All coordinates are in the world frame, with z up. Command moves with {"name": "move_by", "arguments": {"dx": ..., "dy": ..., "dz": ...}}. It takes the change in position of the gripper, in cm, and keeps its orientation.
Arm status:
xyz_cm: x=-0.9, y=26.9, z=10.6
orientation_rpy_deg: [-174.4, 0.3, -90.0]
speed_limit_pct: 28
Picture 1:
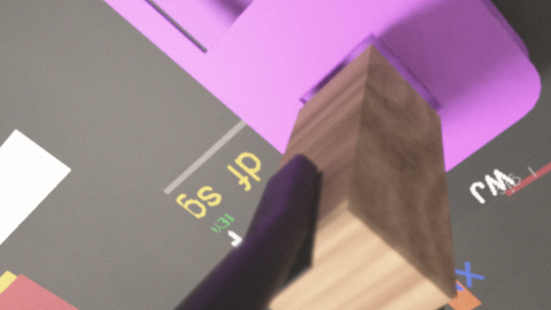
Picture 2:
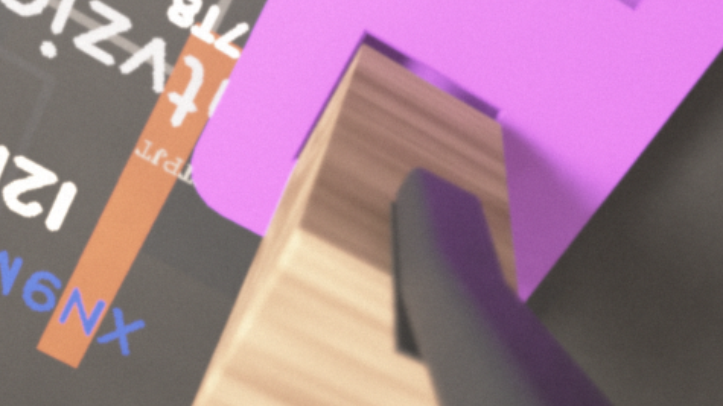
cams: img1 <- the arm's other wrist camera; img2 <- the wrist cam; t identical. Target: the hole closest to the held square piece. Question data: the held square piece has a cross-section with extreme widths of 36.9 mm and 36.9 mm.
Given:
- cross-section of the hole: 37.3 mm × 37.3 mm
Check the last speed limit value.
28%

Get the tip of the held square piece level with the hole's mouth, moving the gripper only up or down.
{"name": "move_by", "arguments": {"dx": 0.0, "dy": 0.0, "dz": -0.7}}
